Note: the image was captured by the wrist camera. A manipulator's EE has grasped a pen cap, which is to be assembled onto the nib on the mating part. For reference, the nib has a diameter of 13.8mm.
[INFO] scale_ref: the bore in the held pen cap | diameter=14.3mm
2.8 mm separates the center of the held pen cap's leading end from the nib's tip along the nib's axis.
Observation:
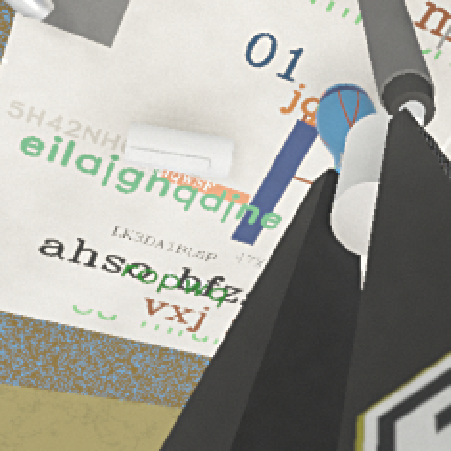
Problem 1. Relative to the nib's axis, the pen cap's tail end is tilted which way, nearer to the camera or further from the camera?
nearer

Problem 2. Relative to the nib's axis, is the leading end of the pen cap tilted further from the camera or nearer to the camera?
further

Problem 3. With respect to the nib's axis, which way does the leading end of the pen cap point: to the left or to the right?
right

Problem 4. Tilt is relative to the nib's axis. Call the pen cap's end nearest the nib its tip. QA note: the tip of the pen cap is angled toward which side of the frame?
Right

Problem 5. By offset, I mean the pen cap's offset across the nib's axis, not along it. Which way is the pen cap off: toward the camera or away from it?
Away from the camera, 2.0 mm.
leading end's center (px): (379, 145)
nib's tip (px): (415, 123)
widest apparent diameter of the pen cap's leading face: 67 px
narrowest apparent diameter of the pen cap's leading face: 62 px
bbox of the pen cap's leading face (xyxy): [346, 113, 413, 175]
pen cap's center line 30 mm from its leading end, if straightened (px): (395, 223)
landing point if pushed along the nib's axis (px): (378, 138)
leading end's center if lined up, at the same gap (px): (417, 129)
